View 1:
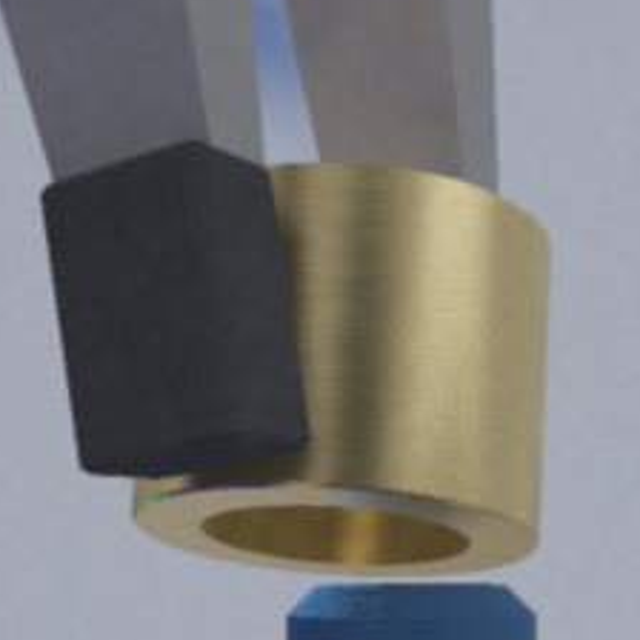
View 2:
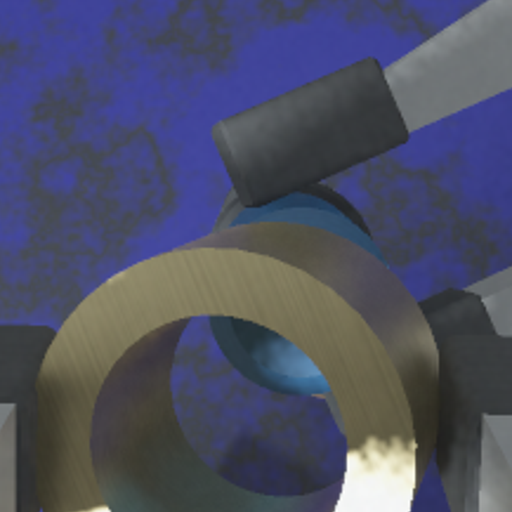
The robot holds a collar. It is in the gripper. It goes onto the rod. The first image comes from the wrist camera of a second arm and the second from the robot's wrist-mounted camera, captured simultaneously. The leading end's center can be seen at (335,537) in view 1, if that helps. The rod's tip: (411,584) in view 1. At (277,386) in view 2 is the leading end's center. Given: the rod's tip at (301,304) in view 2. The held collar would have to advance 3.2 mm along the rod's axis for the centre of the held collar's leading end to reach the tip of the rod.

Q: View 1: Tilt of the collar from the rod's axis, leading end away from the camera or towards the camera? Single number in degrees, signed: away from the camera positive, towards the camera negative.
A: -12.2
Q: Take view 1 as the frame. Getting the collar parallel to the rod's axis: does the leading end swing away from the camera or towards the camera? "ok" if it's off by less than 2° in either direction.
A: away
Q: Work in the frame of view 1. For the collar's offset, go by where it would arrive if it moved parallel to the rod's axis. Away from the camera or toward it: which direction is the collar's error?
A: Away from the camera.
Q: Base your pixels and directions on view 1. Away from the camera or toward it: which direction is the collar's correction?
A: Toward the camera.
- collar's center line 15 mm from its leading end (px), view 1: (349,336)
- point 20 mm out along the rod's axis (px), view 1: (411,291)
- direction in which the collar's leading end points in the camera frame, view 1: [-0.06, 0.98, -0.21]
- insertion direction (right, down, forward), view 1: [0.00, 1.00, 0.00]
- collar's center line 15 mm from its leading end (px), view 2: (238,425)
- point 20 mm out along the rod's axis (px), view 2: (310,334)
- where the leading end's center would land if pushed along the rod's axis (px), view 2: (276,380)
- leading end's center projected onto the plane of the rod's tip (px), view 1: (335,583)
